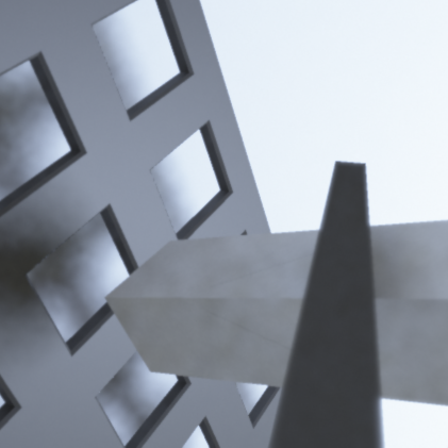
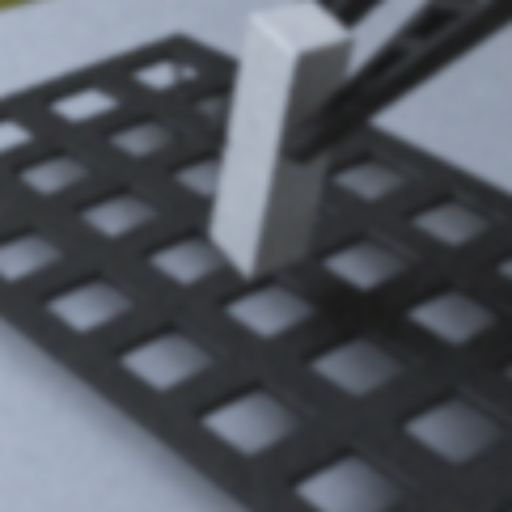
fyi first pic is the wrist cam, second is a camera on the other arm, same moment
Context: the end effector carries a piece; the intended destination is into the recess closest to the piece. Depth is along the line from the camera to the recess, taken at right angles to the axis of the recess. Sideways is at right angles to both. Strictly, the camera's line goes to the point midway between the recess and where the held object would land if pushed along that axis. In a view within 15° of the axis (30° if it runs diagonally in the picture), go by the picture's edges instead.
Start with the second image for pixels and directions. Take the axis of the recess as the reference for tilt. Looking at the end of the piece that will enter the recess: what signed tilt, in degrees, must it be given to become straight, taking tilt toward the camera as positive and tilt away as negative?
12°

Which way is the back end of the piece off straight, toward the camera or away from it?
Toward the camera, by 12°.

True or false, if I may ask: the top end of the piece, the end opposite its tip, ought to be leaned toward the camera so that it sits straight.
False

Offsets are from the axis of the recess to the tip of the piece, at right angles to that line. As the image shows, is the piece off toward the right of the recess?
No

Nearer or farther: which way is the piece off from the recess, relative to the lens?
Farther

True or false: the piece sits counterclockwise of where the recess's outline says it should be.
False.

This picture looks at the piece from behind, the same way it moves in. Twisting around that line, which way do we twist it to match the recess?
Counterclockwise.

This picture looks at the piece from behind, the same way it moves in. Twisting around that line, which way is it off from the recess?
Clockwise.

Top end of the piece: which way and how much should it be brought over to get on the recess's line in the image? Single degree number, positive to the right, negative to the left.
-10°
